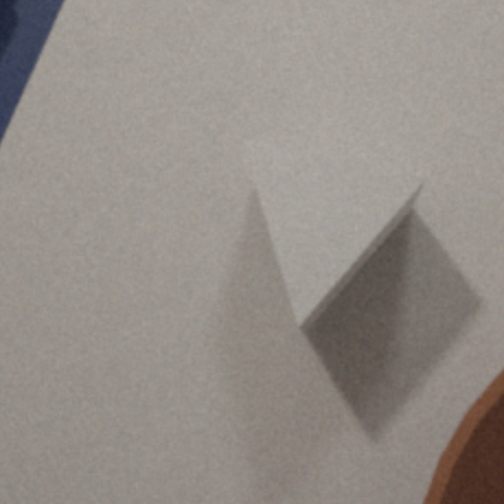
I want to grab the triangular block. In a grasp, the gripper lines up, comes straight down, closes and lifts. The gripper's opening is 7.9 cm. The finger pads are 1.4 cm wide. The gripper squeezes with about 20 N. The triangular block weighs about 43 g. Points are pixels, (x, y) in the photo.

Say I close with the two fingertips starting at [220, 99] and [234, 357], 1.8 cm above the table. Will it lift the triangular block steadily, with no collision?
No.
